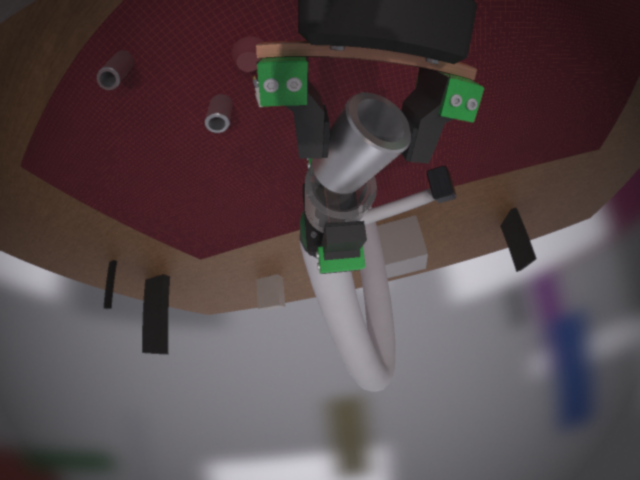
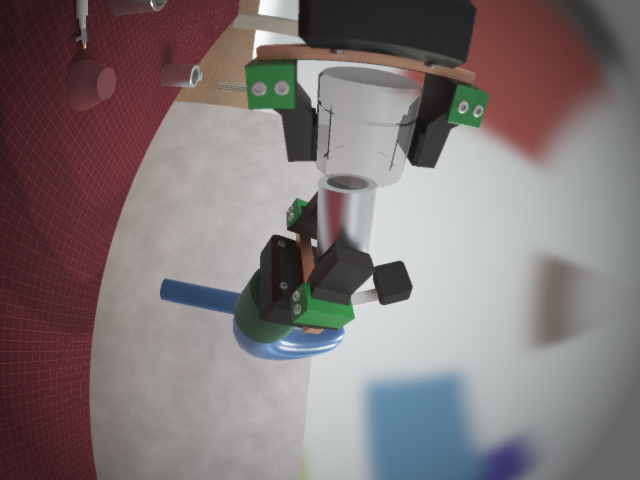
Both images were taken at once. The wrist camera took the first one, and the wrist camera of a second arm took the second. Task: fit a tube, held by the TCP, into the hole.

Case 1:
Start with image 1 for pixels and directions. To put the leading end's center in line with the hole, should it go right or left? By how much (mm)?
Right, 4 mm
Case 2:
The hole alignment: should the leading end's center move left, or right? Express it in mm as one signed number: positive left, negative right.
-4
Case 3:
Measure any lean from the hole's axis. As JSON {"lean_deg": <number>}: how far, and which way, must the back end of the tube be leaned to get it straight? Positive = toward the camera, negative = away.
{"lean_deg": 5.3}
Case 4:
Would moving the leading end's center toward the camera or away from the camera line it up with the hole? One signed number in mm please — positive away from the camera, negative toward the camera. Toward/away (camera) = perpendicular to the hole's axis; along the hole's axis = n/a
-3
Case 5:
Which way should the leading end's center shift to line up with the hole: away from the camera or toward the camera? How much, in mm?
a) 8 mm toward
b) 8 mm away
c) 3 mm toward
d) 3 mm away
c
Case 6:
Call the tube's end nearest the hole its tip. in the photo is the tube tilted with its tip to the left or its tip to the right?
left
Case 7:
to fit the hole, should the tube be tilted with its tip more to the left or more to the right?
right
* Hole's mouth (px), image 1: (341, 183)
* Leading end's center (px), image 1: (339, 167)
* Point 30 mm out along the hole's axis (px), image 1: (349, 158)
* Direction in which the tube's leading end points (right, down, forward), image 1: [-0.30, 0.21, 0.93]
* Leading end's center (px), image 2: (347, 182)
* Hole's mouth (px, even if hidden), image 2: (359, 162)
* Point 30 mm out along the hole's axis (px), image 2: (351, 208)
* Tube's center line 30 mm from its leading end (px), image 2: (344, 231)
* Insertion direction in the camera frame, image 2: [0.03, -0.67, -0.74]
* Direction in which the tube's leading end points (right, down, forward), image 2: [0.01, -0.85, -0.53]
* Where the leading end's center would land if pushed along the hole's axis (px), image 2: (350, 160)
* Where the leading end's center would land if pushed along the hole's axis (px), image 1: (336, 178)
